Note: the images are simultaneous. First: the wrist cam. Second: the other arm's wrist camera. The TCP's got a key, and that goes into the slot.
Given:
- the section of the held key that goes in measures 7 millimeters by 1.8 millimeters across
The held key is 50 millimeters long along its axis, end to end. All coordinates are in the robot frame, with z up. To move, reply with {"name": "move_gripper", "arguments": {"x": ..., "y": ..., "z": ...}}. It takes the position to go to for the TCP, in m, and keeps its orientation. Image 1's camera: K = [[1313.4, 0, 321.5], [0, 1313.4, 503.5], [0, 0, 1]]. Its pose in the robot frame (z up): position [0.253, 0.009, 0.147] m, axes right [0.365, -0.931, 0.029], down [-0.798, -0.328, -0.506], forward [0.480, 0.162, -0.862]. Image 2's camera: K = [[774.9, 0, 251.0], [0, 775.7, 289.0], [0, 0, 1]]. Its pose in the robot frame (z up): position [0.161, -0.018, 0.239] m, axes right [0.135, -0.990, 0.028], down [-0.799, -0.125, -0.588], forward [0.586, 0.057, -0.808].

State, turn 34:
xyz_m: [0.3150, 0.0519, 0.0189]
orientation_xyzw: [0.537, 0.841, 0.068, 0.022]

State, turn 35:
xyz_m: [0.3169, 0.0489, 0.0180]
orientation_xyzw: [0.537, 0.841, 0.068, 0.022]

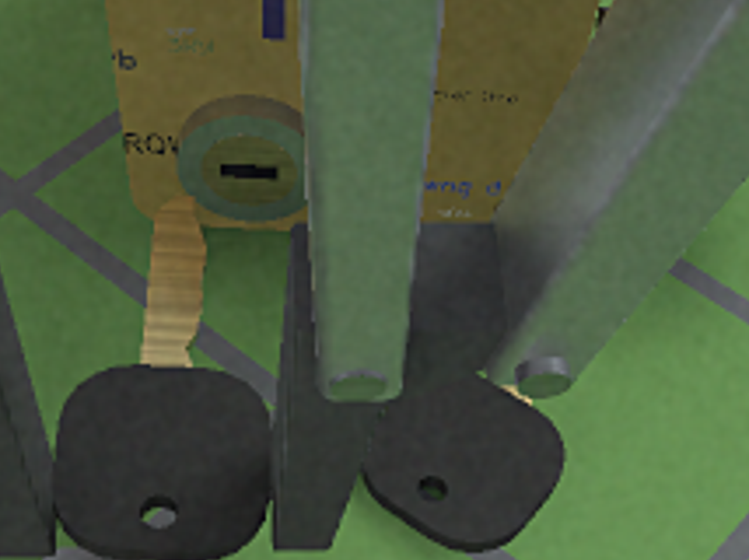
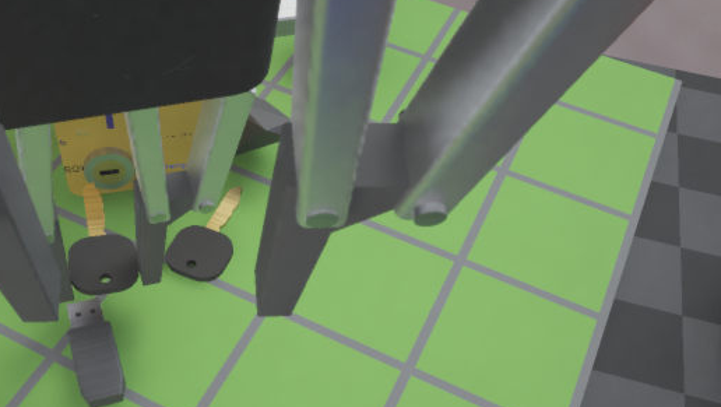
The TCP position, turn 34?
[0.3150, 0.0519, 0.0189]

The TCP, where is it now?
[0.3169, 0.0489, 0.0180]
